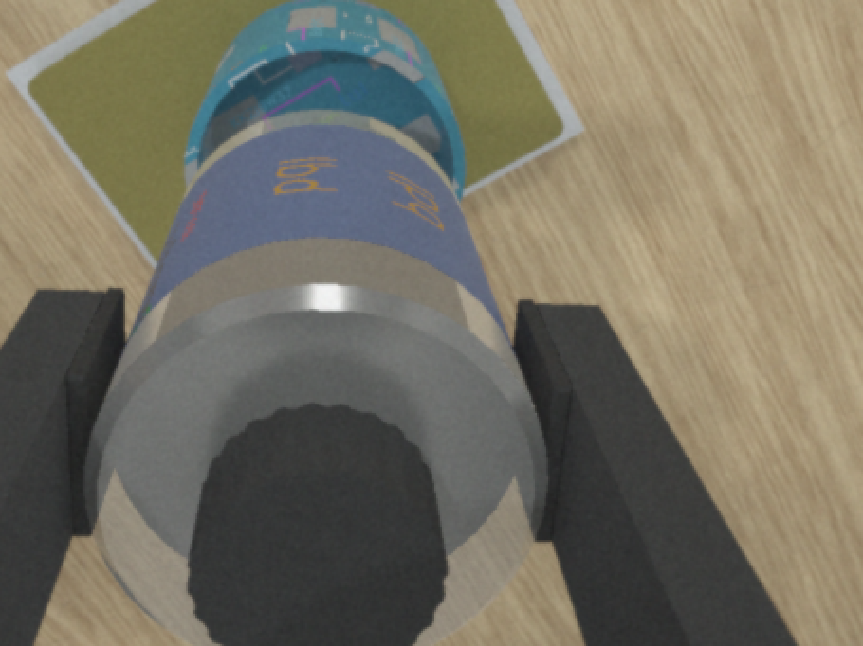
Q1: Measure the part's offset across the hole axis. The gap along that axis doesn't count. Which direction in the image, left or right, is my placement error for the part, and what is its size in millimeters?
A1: Left, 1 mm

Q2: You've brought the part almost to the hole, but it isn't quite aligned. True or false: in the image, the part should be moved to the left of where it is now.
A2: False

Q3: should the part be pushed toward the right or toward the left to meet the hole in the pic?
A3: toward the right

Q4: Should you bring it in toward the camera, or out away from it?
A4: In toward the camera

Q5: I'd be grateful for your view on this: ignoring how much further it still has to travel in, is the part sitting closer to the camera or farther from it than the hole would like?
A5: farther

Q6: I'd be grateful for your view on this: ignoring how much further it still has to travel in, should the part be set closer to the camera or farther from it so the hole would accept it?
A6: closer

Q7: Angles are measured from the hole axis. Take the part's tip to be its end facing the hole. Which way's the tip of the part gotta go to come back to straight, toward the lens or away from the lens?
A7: Toward
